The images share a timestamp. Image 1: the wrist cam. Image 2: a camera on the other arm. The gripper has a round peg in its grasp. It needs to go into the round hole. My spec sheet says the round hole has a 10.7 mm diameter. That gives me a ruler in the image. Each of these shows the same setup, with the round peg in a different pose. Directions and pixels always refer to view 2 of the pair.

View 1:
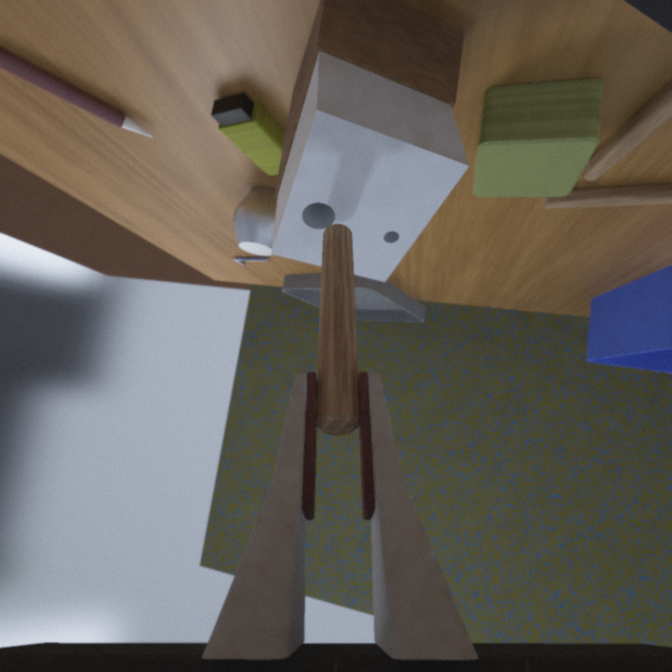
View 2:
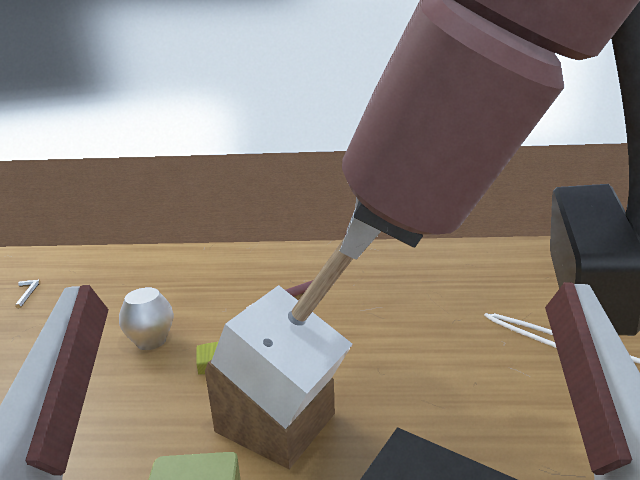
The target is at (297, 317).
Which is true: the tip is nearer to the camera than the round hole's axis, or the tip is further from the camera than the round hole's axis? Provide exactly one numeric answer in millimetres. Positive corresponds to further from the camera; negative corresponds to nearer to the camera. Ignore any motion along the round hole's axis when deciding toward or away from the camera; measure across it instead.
-6

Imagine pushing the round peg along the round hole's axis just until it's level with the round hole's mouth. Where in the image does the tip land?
(293, 325)

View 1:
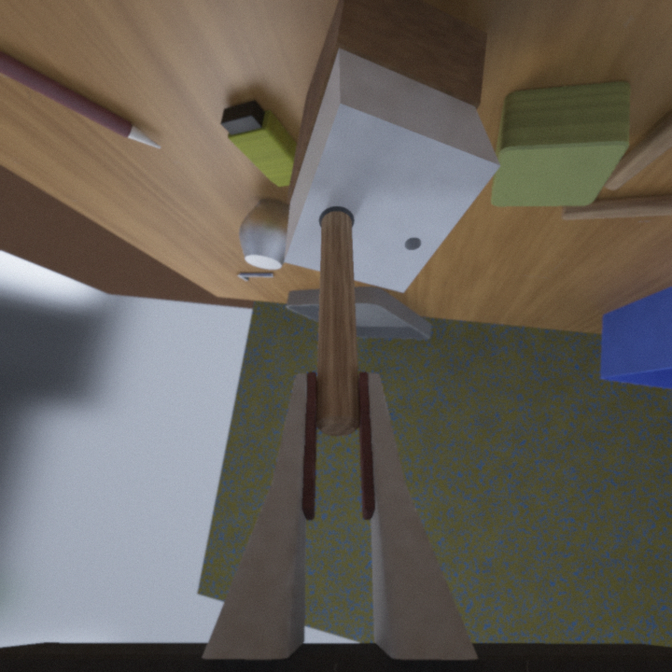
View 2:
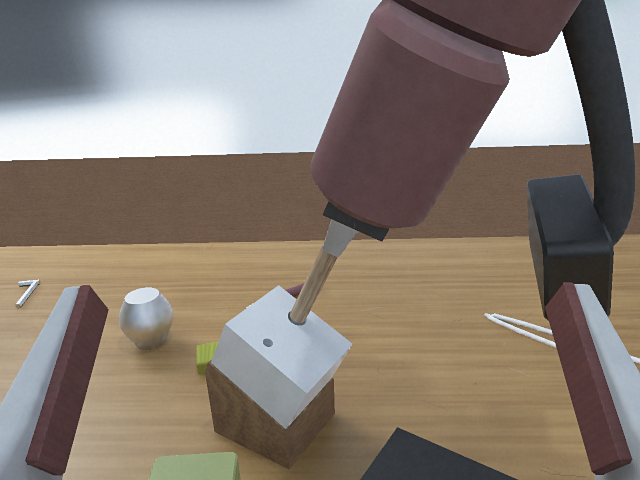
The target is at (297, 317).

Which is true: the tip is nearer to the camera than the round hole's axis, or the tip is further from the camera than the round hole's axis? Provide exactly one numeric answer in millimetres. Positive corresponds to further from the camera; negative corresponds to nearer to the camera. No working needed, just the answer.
0

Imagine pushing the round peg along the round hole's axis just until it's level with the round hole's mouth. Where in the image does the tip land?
(297, 317)

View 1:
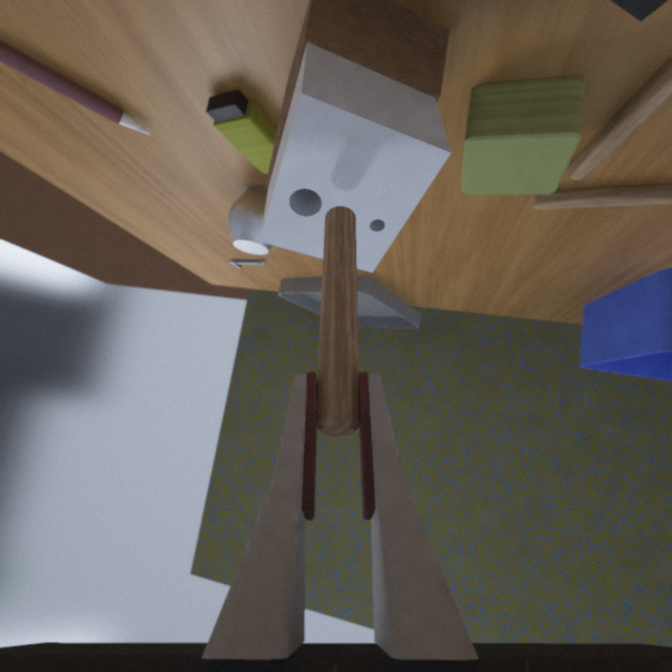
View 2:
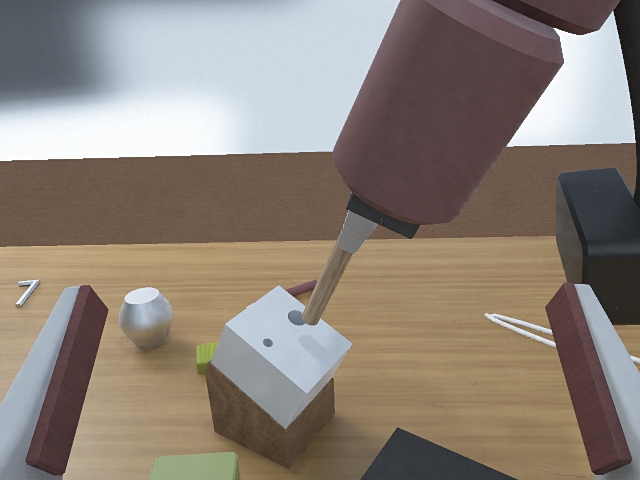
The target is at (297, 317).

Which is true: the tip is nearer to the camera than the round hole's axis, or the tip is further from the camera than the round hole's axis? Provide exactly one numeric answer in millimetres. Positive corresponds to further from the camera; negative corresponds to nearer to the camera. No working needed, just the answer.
-11

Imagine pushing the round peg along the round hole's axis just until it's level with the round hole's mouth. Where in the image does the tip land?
(300, 336)

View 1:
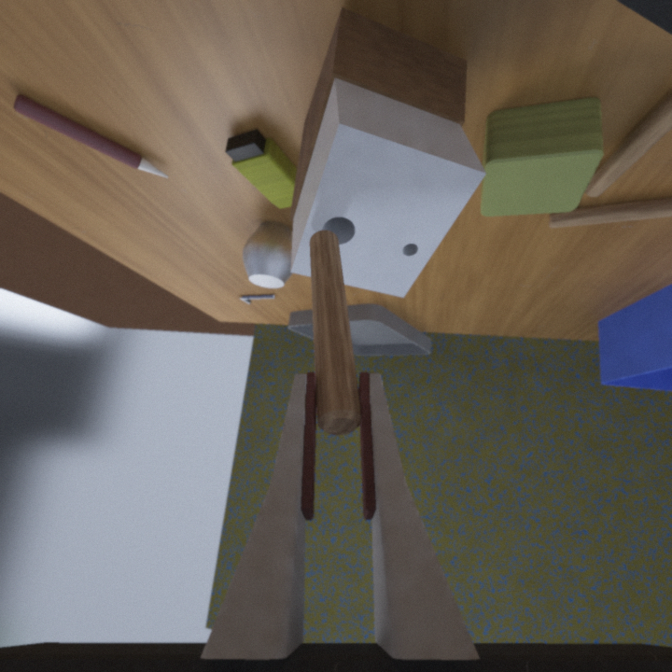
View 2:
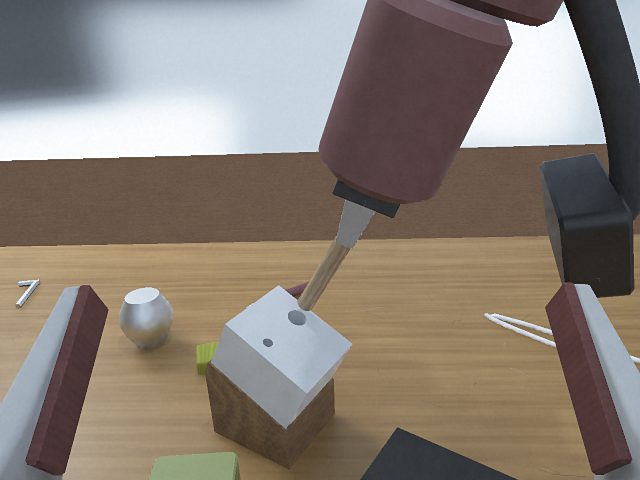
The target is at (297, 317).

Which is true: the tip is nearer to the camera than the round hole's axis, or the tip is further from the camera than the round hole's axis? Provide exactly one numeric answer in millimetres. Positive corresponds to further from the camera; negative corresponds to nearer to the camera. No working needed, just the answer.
5

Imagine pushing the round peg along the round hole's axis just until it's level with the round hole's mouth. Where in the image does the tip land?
(300, 312)
